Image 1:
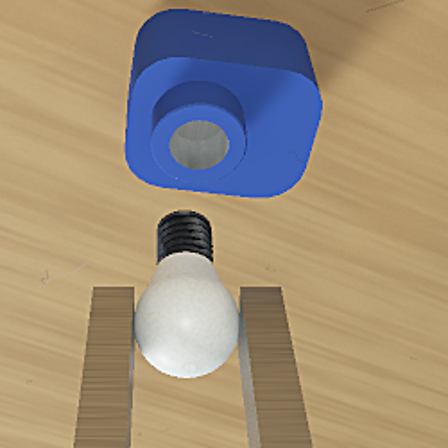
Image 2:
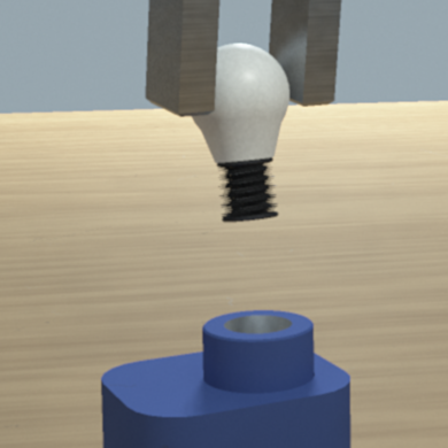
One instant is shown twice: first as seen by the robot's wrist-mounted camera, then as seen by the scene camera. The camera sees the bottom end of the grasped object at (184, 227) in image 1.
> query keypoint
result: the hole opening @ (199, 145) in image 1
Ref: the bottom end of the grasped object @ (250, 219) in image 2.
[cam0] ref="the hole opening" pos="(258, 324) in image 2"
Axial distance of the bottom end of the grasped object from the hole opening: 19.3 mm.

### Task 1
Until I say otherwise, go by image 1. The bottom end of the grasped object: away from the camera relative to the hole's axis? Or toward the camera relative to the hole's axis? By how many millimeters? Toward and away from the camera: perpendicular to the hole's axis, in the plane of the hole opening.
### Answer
8.1 mm away

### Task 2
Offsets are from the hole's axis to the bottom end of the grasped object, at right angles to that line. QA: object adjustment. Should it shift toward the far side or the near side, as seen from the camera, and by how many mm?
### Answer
Near side, 8.1 mm

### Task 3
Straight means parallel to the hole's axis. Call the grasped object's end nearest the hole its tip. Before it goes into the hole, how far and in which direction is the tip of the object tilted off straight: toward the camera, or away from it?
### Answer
9° toward the camera

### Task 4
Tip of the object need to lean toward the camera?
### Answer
No

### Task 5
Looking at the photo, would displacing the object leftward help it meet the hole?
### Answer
No
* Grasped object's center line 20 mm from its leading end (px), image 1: (186, 302)
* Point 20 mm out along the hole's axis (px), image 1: (202, 198)
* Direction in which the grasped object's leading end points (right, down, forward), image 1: [0.00, -0.72, 0.70]
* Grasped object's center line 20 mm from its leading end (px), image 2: (240, 120)
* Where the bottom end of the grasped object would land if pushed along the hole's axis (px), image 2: (252, 312)
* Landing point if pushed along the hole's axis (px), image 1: (182, 175)

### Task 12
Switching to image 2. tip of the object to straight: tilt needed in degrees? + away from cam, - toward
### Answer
+8°

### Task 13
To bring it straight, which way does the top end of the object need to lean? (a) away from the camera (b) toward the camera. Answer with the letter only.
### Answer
b

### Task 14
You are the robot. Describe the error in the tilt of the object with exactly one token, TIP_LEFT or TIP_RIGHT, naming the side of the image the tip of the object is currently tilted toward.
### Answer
TIP_RIGHT

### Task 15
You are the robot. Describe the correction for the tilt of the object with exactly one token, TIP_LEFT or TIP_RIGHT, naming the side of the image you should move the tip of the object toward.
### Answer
TIP_LEFT
